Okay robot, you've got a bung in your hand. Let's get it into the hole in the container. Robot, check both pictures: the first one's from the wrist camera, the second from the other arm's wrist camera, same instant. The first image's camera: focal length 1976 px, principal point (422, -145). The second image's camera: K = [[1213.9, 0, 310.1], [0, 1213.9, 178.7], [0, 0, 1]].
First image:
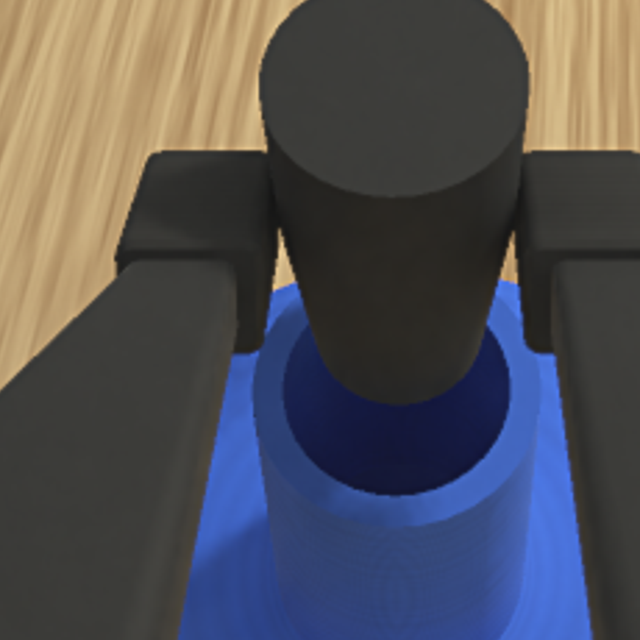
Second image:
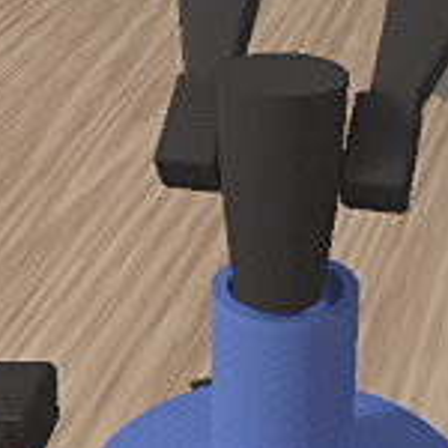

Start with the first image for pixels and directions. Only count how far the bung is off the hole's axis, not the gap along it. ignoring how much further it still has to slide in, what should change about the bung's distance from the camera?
make it closer

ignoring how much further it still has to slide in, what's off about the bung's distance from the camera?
it's too far
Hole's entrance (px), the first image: (396, 386)
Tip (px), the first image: (399, 326)
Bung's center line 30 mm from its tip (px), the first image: (395, 123)
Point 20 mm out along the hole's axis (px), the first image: (394, 261)
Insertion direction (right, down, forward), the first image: [0.00, 0.66, 0.75]
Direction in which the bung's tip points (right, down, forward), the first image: [0.00, 0.66, 0.75]
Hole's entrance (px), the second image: (285, 284)
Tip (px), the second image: (278, 291)
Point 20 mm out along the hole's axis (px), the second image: (288, 168)
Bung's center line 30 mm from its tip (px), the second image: (282, 108)
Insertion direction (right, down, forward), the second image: [-0.03, 0.91, 0.41]
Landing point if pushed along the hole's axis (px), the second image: (278, 298)
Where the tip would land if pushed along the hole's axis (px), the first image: (399, 334)
